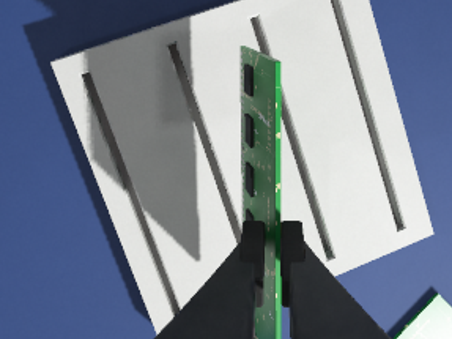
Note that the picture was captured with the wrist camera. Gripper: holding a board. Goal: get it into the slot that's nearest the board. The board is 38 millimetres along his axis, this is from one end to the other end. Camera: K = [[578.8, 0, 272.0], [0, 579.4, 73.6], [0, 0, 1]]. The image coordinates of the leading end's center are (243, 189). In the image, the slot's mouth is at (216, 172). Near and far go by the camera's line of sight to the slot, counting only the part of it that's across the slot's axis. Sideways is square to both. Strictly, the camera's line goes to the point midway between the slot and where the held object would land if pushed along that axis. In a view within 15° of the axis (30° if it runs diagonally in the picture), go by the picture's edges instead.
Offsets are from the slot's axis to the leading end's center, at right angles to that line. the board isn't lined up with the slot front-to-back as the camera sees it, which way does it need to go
forward, toward the camera

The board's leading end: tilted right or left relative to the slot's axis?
Left

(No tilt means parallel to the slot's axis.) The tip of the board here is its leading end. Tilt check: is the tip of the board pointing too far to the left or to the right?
left

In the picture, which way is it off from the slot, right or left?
right

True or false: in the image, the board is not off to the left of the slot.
True

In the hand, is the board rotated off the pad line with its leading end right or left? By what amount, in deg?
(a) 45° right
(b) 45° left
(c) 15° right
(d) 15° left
d

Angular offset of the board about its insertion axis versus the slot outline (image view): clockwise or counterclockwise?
clockwise

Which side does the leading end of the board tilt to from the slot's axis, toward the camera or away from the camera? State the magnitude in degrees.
Toward, 2°

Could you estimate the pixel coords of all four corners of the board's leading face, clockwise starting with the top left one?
(239, 53), (245, 52), (247, 316), (242, 317)

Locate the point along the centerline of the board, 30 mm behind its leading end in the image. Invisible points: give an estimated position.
(269, 228)

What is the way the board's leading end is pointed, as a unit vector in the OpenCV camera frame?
[-0.26, -0.14, 0.95]

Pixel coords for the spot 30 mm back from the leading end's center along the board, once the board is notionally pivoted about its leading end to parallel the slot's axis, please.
(264, 226)

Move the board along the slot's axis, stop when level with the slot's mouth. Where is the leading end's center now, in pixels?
(235, 173)

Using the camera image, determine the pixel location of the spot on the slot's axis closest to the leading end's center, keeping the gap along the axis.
(223, 187)
